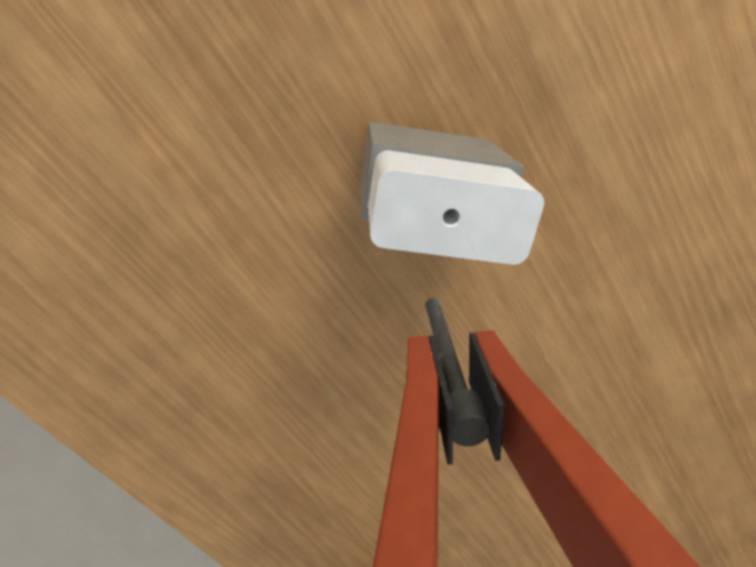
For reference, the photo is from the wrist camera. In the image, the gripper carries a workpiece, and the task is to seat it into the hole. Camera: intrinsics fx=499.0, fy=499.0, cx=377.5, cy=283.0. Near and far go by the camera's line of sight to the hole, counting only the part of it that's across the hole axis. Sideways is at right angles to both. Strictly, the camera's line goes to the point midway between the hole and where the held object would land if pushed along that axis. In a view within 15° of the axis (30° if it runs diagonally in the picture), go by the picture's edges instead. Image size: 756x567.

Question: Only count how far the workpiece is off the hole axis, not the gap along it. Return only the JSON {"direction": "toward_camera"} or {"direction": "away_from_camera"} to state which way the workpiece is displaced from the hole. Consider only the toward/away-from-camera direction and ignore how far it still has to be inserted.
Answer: {"direction": "away_from_camera"}
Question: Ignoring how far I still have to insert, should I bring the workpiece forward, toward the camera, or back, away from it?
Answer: I should bring it forward.
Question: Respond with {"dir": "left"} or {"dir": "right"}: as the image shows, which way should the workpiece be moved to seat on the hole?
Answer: {"dir": "right"}
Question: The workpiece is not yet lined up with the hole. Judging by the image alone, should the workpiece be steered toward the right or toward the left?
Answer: Toward the right
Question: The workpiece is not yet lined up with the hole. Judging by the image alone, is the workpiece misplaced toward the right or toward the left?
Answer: Toward the left
